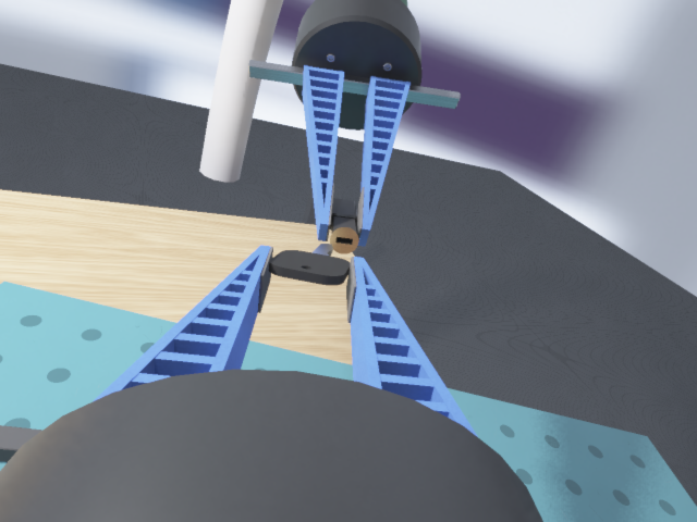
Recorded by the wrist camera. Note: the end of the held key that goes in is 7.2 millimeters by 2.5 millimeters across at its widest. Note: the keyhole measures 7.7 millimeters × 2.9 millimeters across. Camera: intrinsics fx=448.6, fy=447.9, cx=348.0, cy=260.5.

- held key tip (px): (329, 246)
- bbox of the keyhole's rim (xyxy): [335, 236, 353, 244]
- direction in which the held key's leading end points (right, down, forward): [0.14, -0.23, 0.96]
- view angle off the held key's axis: 15.7°
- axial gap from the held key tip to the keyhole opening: 0.5 mm
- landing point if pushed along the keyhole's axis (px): (329, 246)
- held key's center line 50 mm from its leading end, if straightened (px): (328, 297)

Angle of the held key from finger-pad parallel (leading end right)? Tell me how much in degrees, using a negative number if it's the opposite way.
11.1

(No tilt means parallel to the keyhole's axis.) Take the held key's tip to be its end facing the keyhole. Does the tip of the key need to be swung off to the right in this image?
No.

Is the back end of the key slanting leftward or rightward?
It slants leftward.

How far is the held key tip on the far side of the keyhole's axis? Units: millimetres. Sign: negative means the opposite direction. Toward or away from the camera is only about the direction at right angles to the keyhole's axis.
2.6

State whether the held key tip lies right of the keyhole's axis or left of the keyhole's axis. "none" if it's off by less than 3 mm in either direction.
left

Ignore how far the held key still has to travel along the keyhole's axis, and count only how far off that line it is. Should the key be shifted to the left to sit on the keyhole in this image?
No

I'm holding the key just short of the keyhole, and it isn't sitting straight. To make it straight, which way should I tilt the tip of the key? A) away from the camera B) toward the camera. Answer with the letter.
B

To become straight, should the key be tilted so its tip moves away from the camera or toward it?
It should be tilted so its tip moves toward the camera.
